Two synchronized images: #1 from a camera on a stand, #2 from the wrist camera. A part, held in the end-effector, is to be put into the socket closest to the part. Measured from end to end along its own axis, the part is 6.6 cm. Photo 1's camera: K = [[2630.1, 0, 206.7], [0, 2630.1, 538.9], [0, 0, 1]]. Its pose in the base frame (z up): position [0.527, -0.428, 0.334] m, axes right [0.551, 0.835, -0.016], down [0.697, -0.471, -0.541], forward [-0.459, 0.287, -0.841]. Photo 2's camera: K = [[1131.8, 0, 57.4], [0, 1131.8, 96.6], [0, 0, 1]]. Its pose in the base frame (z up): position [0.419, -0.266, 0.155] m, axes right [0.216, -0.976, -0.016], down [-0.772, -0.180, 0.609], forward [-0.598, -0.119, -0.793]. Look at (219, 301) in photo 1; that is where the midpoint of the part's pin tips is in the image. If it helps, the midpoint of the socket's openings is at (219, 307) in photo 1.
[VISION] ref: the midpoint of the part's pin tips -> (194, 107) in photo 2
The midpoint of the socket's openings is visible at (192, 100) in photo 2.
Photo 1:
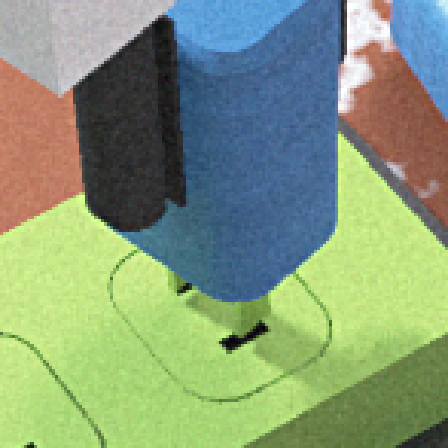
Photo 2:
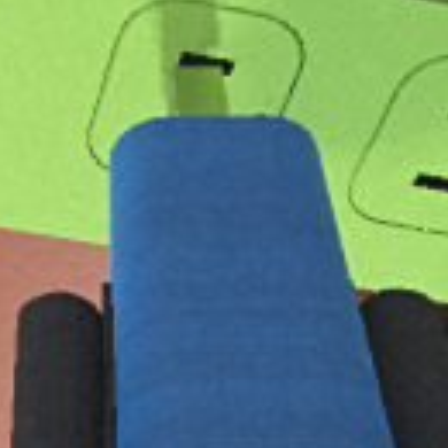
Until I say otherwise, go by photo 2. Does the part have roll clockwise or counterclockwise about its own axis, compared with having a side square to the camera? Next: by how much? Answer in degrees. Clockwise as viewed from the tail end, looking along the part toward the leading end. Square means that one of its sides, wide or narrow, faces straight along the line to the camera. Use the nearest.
Clockwise, 8 degrees
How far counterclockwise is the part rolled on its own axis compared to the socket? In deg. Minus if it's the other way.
14
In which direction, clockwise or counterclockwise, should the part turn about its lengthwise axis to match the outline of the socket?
Clockwise
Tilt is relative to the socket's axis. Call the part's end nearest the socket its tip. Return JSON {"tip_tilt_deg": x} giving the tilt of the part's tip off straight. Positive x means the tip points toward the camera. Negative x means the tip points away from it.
{"tip_tilt_deg": 2}
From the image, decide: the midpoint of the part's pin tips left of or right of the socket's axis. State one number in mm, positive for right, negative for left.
0.2
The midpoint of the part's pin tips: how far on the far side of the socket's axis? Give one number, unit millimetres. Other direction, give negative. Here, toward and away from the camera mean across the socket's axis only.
0.0
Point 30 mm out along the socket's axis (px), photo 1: (217, 169)
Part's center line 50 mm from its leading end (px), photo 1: (205, 55)
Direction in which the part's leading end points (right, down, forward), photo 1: [0.04, 0.55, 0.83]
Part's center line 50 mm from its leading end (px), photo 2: (236, 426)
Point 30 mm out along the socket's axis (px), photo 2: (213, 261)
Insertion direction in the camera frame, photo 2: [0.02, -0.61, 0.79]
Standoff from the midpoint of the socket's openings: 1.5 mm
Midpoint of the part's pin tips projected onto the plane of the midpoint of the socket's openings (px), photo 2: (193, 100)
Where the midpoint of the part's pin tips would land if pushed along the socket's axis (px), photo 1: (219, 307)
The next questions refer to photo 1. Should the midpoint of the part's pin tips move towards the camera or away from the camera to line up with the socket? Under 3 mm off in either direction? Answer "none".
none
